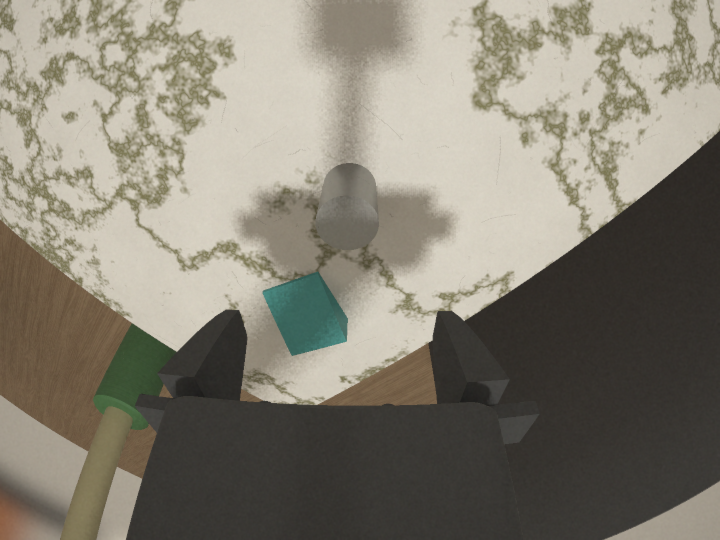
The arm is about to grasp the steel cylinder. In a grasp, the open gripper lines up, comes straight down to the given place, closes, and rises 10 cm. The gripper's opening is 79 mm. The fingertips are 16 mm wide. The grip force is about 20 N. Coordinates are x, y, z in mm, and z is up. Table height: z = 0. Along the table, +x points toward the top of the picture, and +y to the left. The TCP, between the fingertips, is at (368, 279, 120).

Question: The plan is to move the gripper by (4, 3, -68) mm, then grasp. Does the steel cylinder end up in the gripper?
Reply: No.
